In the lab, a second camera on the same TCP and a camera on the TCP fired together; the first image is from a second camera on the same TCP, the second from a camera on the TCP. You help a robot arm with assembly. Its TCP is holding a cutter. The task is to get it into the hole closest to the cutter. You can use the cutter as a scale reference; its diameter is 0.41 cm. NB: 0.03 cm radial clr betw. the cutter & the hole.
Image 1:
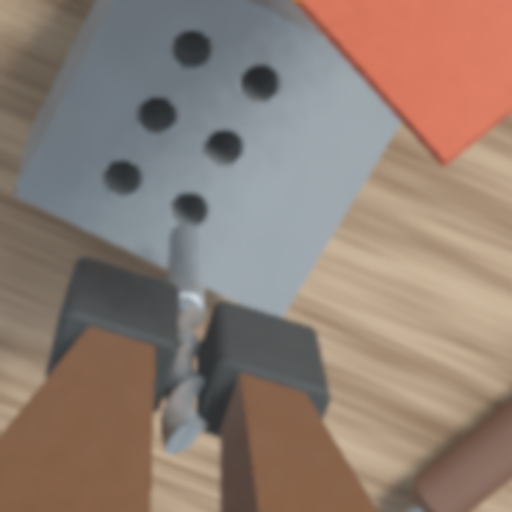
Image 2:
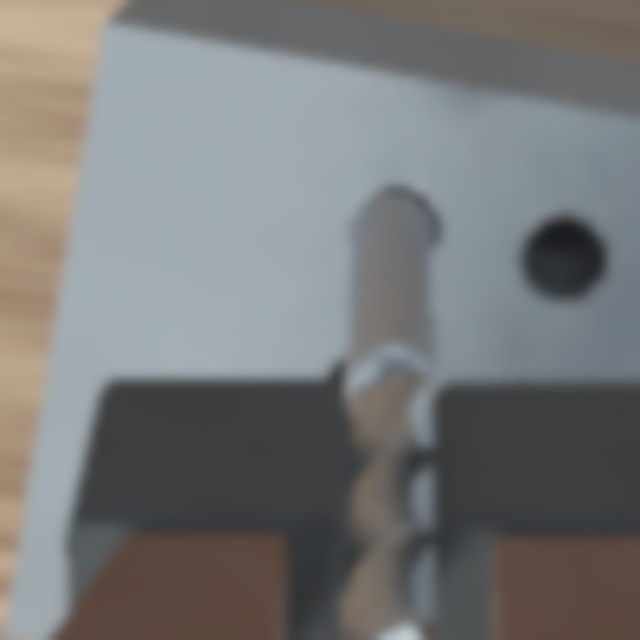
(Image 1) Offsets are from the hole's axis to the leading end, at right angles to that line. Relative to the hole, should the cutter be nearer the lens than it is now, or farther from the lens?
Nearer

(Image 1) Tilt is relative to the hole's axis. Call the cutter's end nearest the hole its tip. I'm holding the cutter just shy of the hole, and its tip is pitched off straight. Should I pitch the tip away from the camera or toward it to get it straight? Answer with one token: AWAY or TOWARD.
TOWARD

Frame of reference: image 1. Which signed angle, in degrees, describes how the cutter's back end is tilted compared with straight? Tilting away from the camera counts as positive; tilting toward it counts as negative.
-6°
